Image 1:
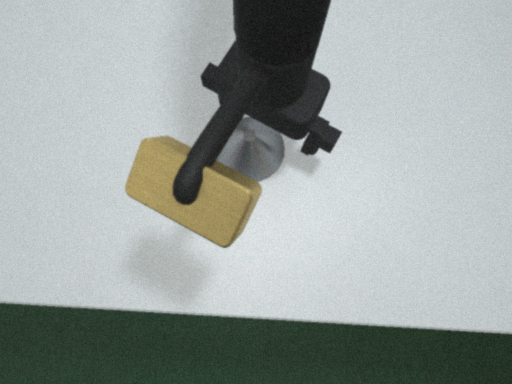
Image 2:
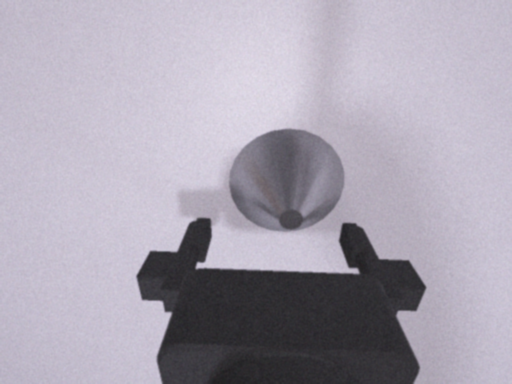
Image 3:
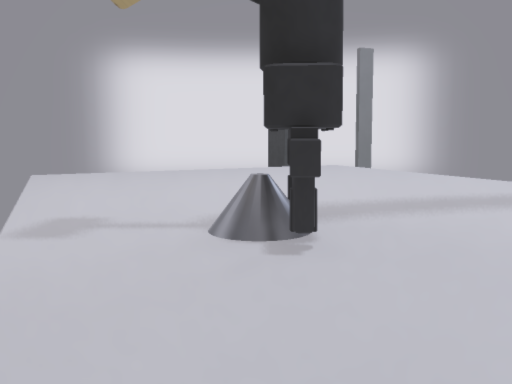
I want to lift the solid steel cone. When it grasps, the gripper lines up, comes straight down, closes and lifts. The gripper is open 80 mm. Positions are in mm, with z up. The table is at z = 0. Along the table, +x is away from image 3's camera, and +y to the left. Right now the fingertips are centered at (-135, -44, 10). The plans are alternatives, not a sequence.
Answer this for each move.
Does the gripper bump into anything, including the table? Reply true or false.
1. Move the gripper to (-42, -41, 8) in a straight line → true
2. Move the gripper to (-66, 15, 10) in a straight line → true
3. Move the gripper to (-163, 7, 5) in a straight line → true
